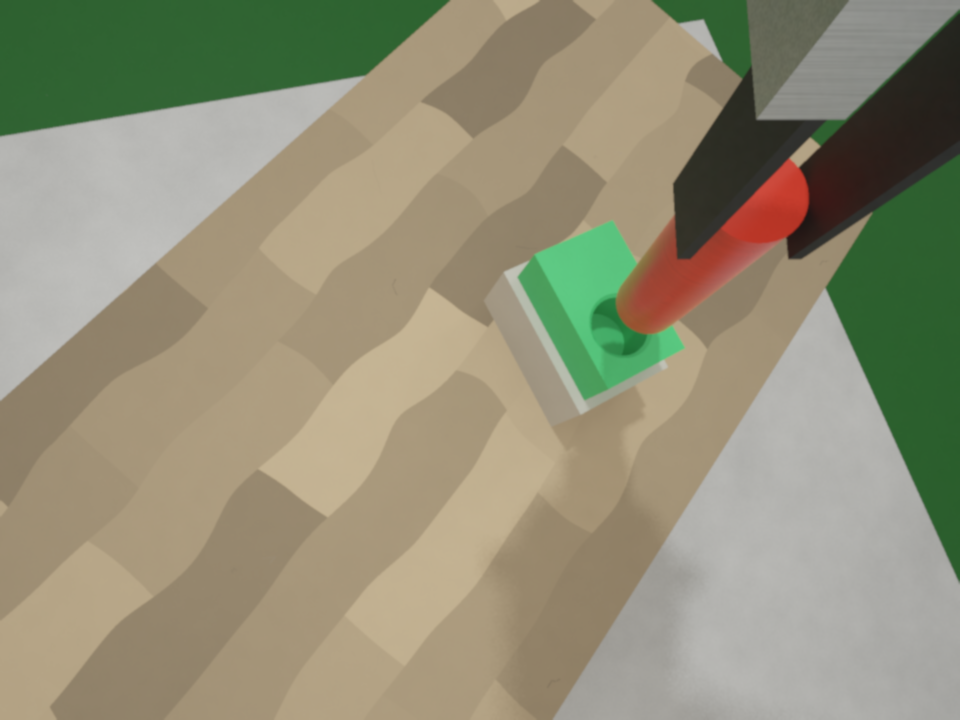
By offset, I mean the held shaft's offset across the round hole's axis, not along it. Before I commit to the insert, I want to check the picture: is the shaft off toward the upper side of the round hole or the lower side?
It's off toward the upper side in the picture.
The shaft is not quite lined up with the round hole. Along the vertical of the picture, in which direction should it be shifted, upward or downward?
Downward
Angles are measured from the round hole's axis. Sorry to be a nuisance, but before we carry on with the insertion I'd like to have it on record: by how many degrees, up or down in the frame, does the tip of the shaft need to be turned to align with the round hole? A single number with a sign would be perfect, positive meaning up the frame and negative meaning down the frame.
-4°
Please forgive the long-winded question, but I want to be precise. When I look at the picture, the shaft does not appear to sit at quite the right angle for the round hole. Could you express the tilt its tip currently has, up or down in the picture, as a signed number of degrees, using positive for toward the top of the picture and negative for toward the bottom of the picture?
+4°
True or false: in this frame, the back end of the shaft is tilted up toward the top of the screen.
False
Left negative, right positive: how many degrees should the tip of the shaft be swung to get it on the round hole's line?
-12°
